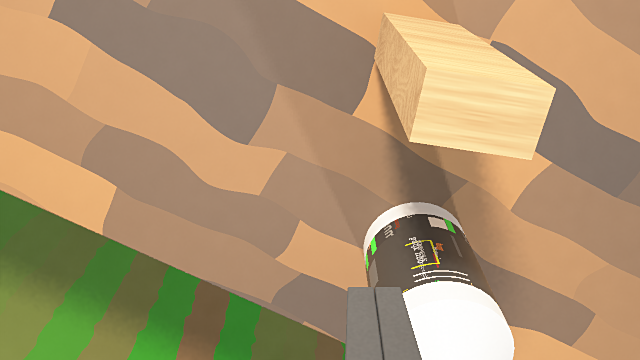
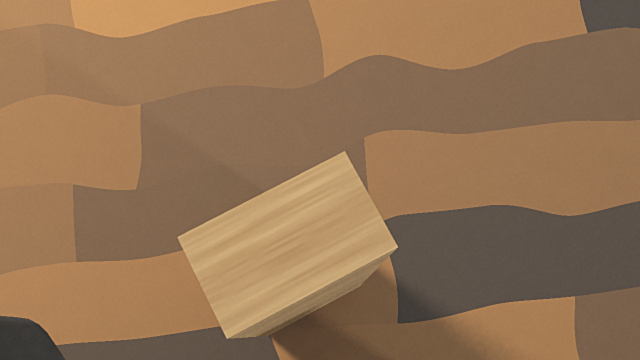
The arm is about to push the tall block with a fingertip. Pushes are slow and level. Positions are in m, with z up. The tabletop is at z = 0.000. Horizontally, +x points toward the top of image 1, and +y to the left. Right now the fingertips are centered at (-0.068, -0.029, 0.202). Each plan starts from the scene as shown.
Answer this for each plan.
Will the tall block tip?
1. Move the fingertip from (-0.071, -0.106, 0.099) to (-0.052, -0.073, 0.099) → Yes.
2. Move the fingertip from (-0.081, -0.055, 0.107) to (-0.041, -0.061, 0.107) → Yes.
